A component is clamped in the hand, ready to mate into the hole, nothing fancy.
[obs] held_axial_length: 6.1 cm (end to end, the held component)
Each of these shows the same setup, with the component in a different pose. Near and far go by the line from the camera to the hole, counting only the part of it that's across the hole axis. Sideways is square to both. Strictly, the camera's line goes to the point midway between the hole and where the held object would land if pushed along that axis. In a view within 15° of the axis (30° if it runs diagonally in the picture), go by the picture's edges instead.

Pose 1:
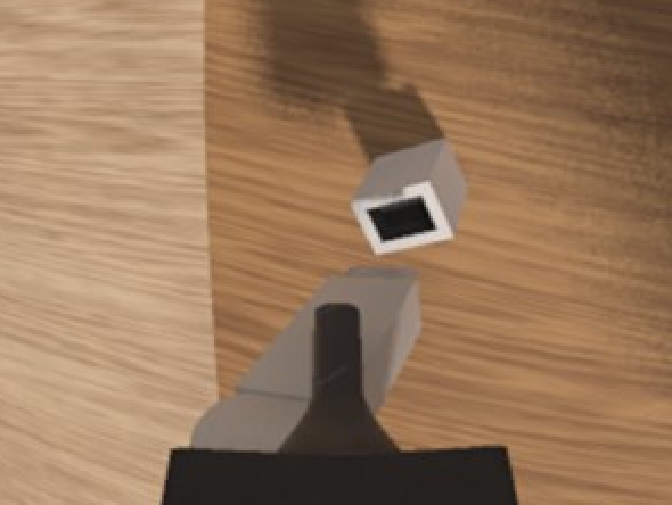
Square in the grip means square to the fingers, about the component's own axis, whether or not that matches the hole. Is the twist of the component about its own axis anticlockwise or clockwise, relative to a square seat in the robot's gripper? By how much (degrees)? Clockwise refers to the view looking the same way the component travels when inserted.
Anticlockwise, 14°

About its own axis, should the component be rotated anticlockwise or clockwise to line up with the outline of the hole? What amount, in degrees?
Anticlockwise, 14°

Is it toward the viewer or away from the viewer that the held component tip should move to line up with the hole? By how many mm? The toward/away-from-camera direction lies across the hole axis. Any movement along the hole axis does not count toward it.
Toward, 2.9 mm

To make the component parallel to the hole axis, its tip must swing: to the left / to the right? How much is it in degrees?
Left, 6°

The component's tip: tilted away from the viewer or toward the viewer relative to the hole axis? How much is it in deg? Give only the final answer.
Away, 7°
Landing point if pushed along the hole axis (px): (407, 234)
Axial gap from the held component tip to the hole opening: 18.9 mm

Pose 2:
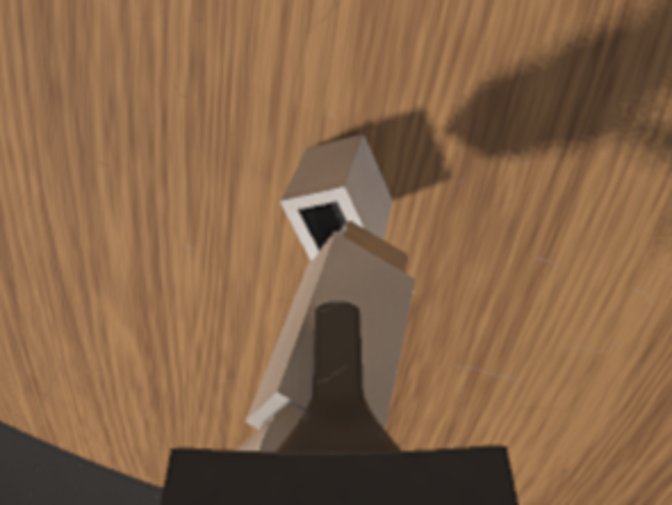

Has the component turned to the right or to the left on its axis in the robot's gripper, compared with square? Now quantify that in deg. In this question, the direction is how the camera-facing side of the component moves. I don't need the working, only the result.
Right, 30°

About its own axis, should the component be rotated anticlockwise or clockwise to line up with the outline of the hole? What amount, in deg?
Clockwise, 37°

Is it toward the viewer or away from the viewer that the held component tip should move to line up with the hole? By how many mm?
Away, 5.5 mm

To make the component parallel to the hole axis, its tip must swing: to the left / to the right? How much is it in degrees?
0°

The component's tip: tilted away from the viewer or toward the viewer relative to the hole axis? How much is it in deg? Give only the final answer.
0°
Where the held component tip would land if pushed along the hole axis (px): (374, 223)
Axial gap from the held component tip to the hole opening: 8.7 mm

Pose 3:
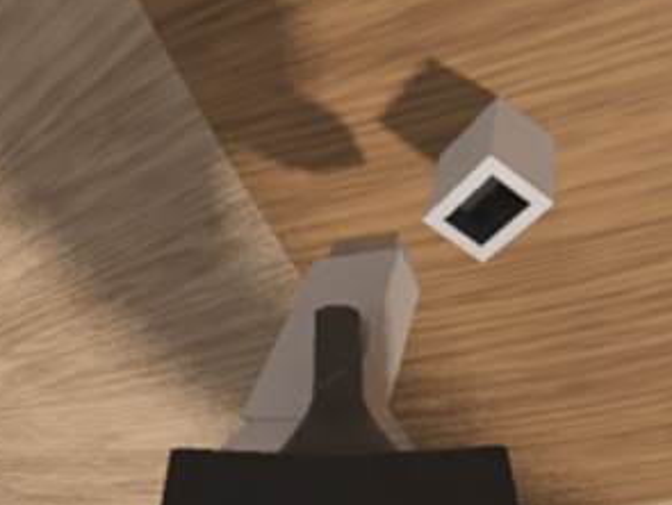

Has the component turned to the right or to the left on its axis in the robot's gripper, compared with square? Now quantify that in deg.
Left, 23°

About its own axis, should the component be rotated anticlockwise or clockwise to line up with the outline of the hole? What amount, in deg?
Anticlockwise, 33°

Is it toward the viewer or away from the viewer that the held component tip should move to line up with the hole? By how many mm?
Toward, 16.2 mm

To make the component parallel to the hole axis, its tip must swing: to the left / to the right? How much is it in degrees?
0°

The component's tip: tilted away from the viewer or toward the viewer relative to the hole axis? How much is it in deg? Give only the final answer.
0°
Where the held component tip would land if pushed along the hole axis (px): (375, 252)
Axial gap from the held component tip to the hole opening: 0.1 mm

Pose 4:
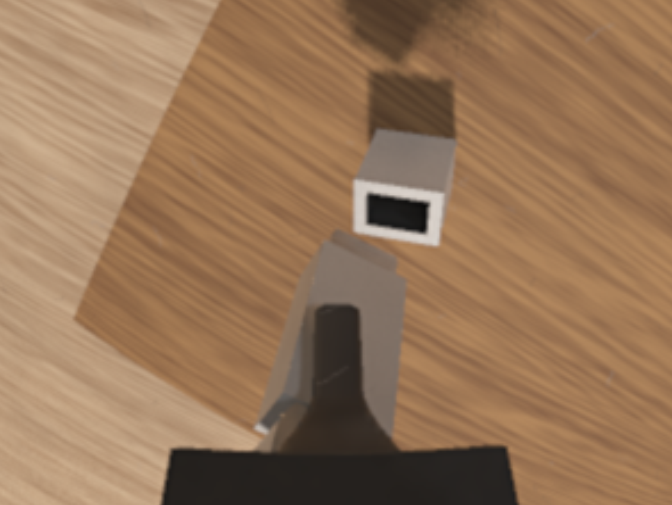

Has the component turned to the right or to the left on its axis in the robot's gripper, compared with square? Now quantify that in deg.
Right, 26°

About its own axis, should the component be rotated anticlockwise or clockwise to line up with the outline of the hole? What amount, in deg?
Anticlockwise, 26°

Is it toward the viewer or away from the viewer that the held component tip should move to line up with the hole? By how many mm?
Away, 0.7 mm

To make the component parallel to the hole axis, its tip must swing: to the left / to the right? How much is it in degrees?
Right, 7°

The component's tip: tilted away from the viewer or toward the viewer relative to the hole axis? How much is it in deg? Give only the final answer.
Away, 7°
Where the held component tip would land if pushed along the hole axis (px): (377, 204)
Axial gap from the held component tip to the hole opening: 17.8 mm

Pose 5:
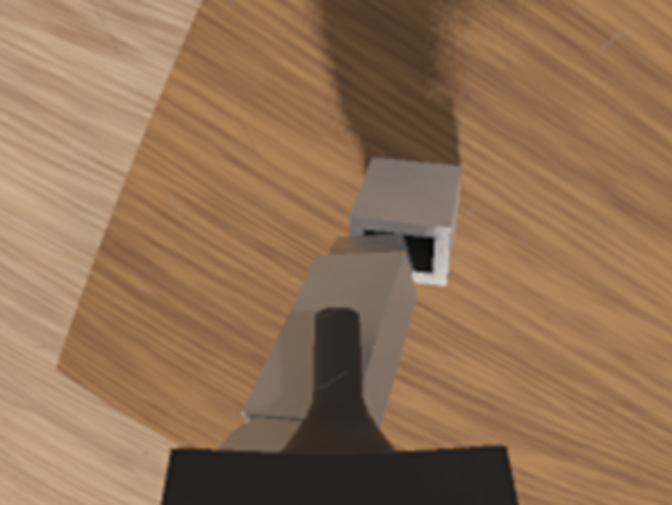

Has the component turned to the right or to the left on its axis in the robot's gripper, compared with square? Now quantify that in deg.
Left, 17°

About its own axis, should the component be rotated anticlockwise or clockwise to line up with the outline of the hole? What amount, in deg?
Clockwise, 15°

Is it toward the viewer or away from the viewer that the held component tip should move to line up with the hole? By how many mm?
Toward, 1.3 mm

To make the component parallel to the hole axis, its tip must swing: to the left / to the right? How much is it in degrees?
Left, 1°

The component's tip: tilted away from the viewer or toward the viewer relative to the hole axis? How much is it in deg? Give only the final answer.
Toward, 2°
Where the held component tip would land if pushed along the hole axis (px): (375, 250)
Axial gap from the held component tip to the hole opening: 0.5 mm

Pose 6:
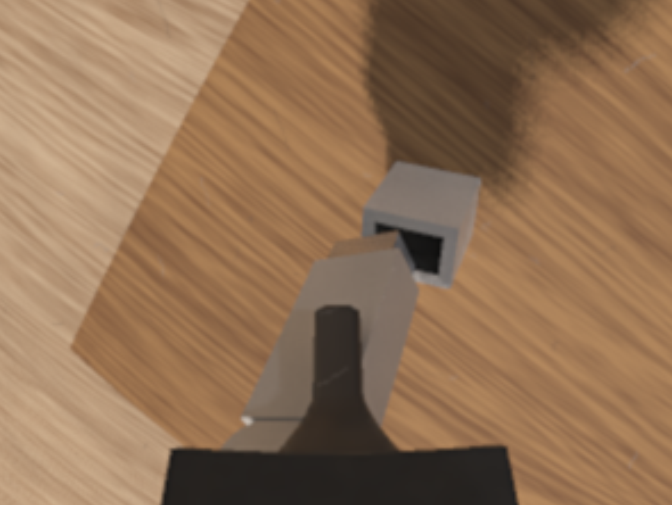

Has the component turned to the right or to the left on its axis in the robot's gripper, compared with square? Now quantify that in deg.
Left, 24°

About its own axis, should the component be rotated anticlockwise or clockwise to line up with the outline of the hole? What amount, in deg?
Clockwise, 24°

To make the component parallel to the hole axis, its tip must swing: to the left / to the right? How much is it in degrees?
Right, 8°

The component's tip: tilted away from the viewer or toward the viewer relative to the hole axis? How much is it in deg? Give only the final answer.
Toward, 5°
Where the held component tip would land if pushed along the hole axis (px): (381, 242)
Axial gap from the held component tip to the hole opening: 4.1 mm

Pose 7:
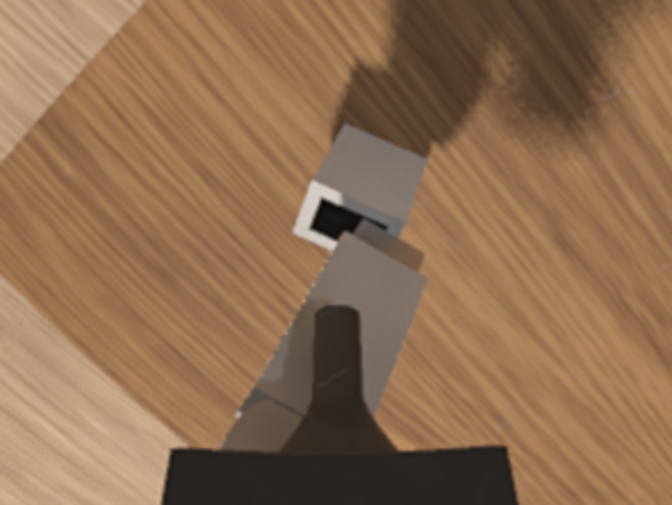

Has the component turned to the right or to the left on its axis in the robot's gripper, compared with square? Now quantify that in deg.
Right, 23°

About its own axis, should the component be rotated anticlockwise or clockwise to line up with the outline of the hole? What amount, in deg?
Anticlockwise, 6°

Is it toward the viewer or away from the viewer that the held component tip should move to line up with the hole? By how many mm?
Toward, 0.5 mm

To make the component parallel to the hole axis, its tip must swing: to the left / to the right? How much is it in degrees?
Left, 3°
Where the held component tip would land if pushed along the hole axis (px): (386, 245)
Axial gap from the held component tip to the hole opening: 1.2 mm

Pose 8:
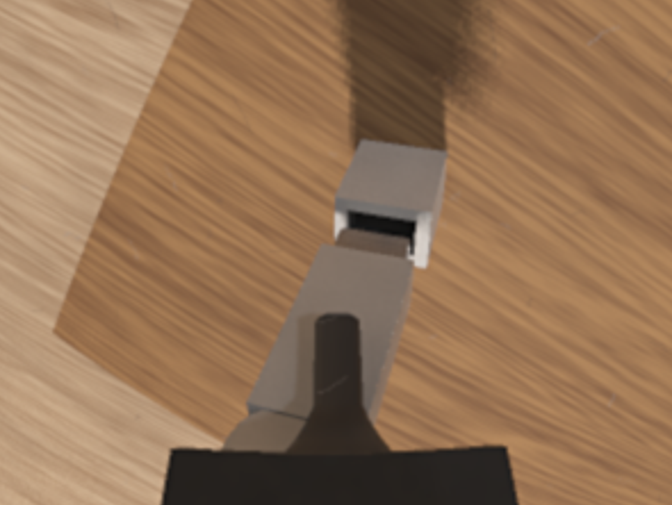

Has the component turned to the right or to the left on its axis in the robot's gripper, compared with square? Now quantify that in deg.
0°

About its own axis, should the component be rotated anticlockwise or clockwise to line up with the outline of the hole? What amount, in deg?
0°

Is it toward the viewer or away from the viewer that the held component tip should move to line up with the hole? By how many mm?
0.0 mm

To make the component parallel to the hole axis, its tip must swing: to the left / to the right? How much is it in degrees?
0°

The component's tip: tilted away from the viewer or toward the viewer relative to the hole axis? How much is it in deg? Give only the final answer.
0°
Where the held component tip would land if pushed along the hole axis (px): (381, 233)
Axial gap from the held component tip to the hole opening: 5.2 mm
